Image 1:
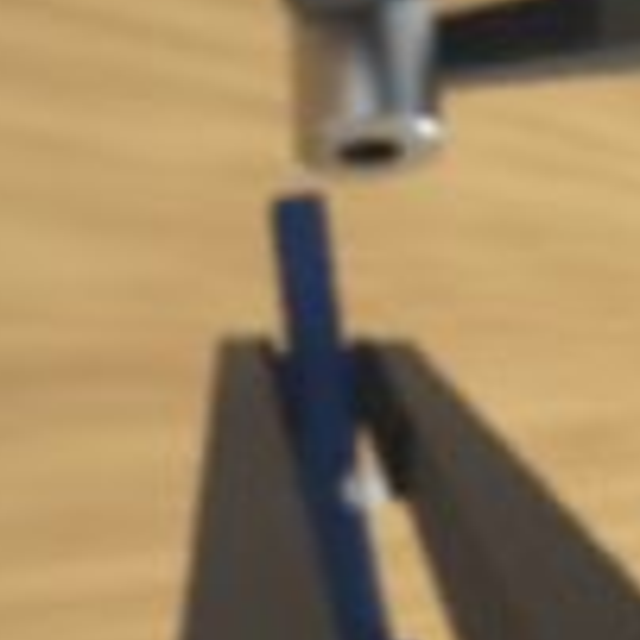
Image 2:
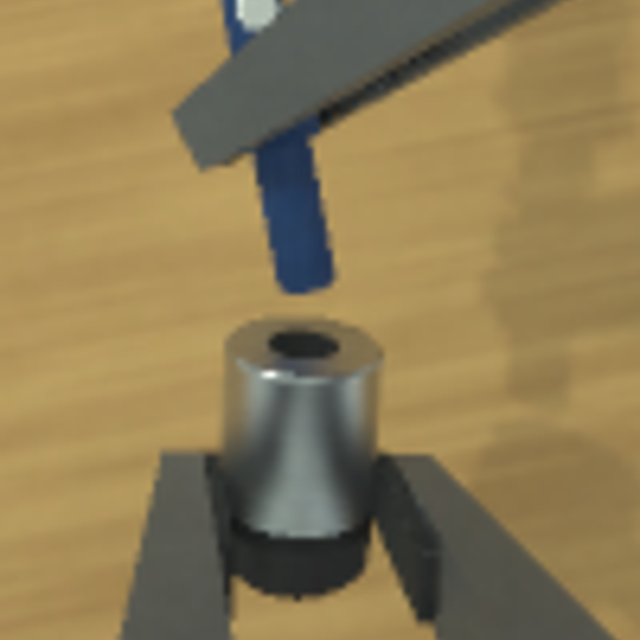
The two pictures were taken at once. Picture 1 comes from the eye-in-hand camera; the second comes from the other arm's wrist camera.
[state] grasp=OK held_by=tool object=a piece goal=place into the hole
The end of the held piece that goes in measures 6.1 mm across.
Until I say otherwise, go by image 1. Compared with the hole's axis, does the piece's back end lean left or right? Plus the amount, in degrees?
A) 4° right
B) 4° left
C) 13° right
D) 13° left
A
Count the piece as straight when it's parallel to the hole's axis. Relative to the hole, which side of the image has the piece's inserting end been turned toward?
Left
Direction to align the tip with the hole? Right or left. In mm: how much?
8 mm right
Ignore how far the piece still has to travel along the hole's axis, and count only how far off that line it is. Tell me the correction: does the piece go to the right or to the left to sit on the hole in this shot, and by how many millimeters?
To the right, 8 millimeters
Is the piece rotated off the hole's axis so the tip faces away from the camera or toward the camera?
toward
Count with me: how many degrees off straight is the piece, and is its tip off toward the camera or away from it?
13 degrees, toward the camera.
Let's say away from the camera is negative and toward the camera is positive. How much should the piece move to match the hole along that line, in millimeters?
+3 mm
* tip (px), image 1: (296, 197)
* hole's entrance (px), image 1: (369, 153)
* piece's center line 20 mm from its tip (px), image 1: (320, 392)
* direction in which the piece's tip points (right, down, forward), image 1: [-0.09, -0.96, 0.26]
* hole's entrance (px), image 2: (302, 344)
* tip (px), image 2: (307, 284)
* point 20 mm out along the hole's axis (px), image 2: (313, 148)
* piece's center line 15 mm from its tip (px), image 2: (280, 145)
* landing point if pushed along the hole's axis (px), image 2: (306, 311)
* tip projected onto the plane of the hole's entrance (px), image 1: (295, 171)
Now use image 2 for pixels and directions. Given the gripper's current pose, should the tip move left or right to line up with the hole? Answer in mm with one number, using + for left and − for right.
0
